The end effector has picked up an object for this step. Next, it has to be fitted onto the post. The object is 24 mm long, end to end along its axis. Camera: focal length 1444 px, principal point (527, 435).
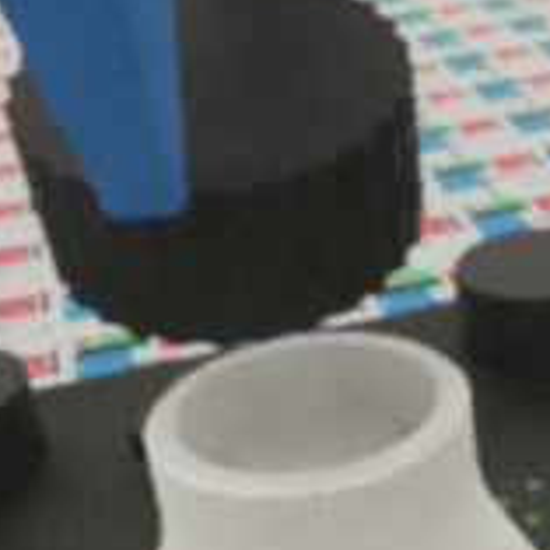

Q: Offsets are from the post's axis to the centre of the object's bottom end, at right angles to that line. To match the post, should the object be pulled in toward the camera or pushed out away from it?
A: Pulled in

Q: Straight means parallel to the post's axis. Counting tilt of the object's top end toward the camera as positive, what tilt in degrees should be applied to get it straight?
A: -16°

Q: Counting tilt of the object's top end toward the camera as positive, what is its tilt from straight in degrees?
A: 16°
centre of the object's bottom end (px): (240, 221)
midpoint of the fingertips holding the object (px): (233, 172)
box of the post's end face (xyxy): [151, 333, 461, 487]
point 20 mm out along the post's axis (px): (287, 276)
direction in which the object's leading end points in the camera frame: [0.01, 0.69, 0.73]
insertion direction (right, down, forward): [0.06, 0.86, 0.51]

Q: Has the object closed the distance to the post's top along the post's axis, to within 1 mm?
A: no
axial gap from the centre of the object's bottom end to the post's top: 25 mm
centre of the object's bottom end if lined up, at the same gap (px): (282, 244)
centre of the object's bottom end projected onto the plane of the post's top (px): (267, 376)
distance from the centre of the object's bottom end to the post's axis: 12 mm
